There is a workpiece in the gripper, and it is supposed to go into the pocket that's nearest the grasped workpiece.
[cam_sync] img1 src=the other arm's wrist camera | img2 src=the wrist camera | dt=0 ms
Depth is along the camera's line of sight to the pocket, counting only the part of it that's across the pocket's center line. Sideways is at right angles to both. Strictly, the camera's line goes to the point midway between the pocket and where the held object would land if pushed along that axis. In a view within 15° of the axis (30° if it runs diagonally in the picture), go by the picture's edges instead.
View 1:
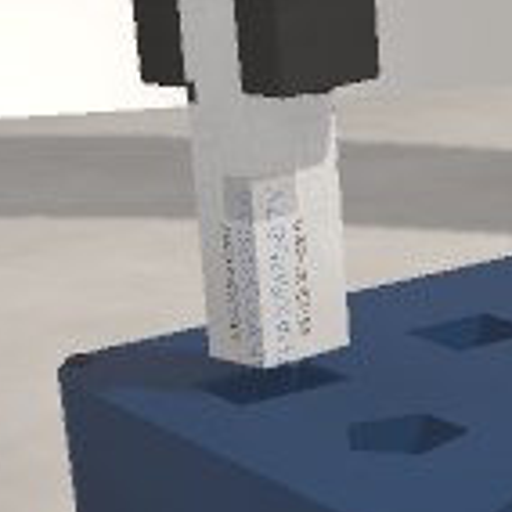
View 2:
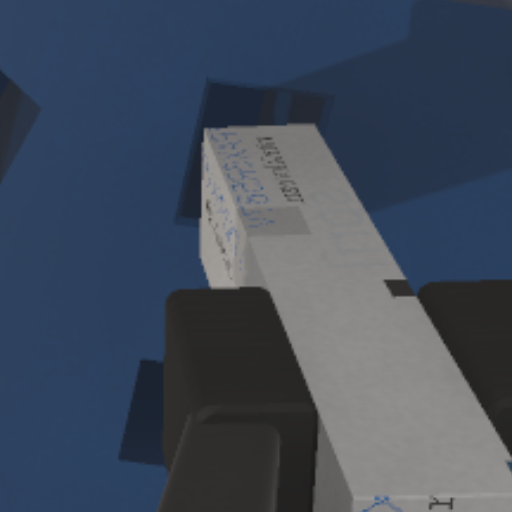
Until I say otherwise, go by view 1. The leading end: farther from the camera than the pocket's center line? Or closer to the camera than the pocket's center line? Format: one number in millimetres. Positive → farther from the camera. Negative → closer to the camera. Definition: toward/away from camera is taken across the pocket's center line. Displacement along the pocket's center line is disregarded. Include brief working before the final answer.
View 1: leading end at [279, 351], pocket at [271, 381]
View 2: leading end at [255, 190], pocket at [252, 161]
Let g be the gap along the axis, d the offset away from view 1's camera, and s the offset to the right in view 1
s ≈ 1.7 mm
In view 1 it looks 4.2 mm out along the axis: 0.96 g + 0.28 d = 4.2
In view 2 it looks 3.2 mm out along the axis: 0.43 g + 0.81 d + 0.39 s = 3.2
Solving: g = 4.1 mm, d = 1.0 mm
=> 1.0

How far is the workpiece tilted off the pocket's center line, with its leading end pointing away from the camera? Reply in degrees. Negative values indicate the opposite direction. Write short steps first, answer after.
If it were straight, the workpiece would be seen about 75° from end-on
It's seen about 76° from end-on
Its back end leans 76 - 75 = 1° farther from the camera, so its leading end points closer to the camera
=> -1

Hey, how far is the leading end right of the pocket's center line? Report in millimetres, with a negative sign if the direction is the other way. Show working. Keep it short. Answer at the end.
Leading end at [279, 351], pocket at [271, 381]
Gap along the axis ≈ 4.1 mm
Pushed straight in, it lands at [282, 378]
Its miss has a component of 11.4 px right
Scale that way ≈ 6.83 px/mm
Offset = 11.4 / 6.83 = 1.7 mm
=> 1.7

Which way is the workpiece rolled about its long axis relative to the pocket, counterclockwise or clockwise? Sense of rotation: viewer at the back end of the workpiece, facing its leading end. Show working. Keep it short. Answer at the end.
Across its leading end, its midline runs from [237, 363] to [320, 339]
Matched to the pocket, that would run from [231, 361] to [327, 341]
So it's rolled about 11° counterclockwise
=> Counterclockwise
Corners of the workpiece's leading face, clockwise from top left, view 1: [210, 357], [293, 333], [349, 345], [265, 369]
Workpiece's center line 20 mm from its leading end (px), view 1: [269, 212]
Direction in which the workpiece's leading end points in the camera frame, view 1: [0.06, 0.91, 0.41]
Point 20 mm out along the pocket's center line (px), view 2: [287, 236]
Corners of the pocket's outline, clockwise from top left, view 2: [211, 84], [327, 100], [291, 234], [180, 219]
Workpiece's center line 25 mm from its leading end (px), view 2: [303, 299]
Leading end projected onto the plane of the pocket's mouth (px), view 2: [249, 176]
